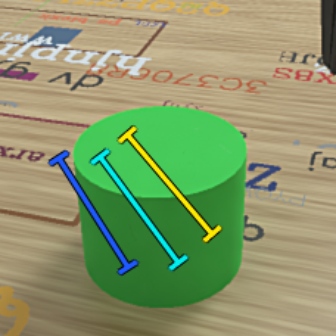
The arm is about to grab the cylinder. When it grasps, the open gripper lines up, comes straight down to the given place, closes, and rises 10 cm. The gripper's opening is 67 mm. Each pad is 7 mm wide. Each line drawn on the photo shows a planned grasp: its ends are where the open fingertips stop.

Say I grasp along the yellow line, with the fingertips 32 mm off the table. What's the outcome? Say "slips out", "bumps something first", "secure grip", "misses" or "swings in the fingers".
secure grip
